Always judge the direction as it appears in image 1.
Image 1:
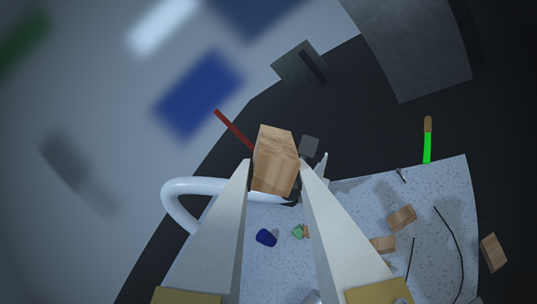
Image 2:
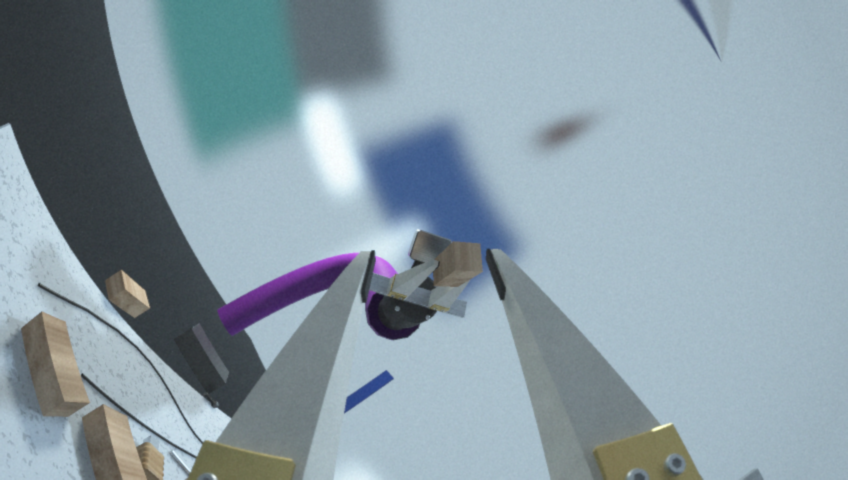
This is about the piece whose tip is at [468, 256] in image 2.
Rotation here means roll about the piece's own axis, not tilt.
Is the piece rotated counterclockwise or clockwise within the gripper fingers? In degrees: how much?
clockwise, 15.0 degrees
